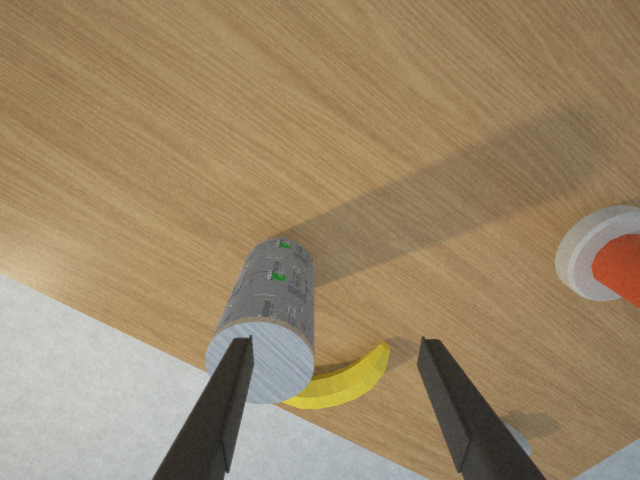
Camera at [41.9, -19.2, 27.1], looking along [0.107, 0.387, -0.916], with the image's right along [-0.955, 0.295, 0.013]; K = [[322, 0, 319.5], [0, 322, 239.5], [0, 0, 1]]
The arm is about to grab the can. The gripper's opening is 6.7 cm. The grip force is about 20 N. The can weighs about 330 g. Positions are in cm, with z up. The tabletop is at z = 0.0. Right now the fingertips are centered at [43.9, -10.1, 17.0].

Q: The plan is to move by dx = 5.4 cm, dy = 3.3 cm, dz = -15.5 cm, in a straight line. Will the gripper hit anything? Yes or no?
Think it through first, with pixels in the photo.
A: Path of the gripper's tip: [336, 350] to [278, 269]
Height above the table: 17.0 cm to 1.5 cm
After 5.8 cm, a finger hits the can at [247, 316].
Answer: Yes

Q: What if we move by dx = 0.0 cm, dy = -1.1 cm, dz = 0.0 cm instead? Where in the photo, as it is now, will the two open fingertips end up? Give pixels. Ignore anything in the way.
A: [243, 329] and [414, 330]

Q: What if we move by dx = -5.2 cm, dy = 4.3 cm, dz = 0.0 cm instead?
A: [400, 393] and [552, 394]
